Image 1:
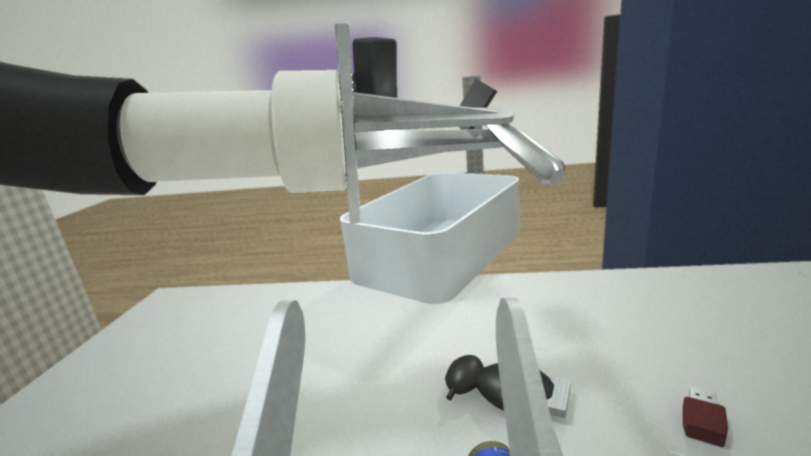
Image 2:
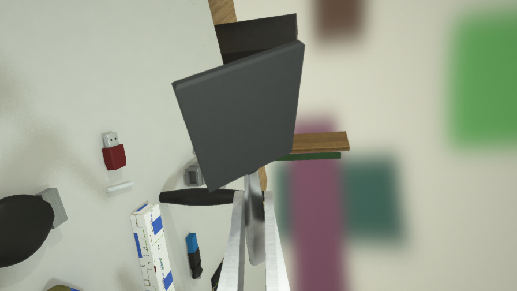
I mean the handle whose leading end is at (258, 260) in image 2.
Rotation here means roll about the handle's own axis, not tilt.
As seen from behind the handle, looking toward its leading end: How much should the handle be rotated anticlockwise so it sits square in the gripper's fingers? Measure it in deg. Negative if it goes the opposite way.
-30

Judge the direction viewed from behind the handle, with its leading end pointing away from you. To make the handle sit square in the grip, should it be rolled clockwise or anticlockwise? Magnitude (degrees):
30 degrees clockwise

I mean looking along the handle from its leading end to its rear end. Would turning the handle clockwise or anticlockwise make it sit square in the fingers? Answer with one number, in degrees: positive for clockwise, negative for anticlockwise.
-30
